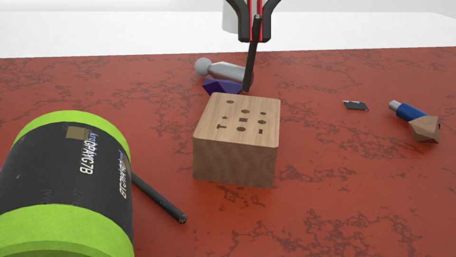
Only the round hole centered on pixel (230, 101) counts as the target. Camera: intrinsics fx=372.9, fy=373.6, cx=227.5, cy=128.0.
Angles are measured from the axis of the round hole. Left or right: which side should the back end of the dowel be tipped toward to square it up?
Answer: Left
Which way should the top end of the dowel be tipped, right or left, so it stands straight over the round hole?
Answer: It should be tipped left.
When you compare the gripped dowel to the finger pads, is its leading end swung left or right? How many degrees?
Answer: Left, 2 deg
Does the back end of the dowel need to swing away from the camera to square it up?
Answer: Yes
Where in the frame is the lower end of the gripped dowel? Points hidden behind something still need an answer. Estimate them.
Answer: [245, 91]
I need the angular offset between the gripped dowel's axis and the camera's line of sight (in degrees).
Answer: 58 deg
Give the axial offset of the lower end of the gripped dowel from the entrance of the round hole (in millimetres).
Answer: 9.0 mm
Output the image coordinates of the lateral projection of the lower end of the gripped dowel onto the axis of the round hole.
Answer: [230, 91]
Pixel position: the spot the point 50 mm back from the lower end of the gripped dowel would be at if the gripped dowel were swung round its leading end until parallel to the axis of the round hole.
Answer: [250, 28]
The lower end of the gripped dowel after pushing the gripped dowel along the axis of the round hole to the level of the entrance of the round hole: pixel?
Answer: [244, 102]
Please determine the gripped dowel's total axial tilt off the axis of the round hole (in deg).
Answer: 11 deg
